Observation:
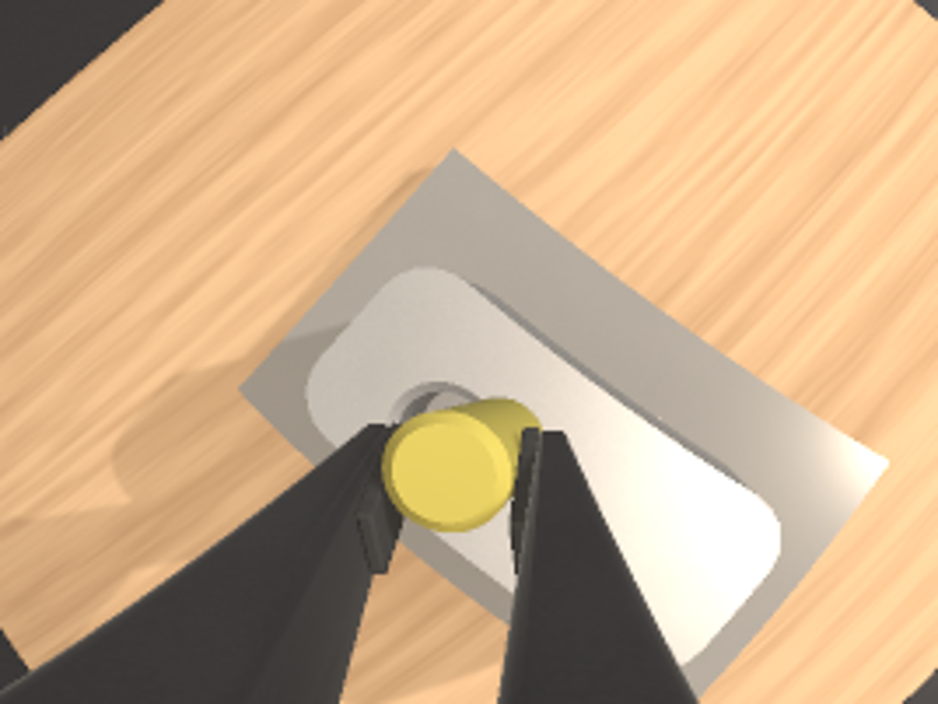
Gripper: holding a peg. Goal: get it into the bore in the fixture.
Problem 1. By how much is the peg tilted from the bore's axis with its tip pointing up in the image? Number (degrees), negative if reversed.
-1
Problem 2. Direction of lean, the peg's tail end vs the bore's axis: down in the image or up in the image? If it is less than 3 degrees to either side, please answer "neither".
neither
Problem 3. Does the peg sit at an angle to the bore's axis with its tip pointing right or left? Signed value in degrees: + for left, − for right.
0
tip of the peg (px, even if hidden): [500, 439]
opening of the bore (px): [441, 436]
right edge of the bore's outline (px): [487, 439]
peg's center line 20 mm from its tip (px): [482, 450]
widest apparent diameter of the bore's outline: 94 px
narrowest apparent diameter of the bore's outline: 86 px
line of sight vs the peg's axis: 9 degrees
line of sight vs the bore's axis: 13 degrees
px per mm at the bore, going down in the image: 5.4
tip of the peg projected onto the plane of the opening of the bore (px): [501, 439]
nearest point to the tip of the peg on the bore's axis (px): [439, 436]
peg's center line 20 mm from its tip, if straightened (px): [483, 452]
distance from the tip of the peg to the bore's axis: 10.6 mm
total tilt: 1 degree
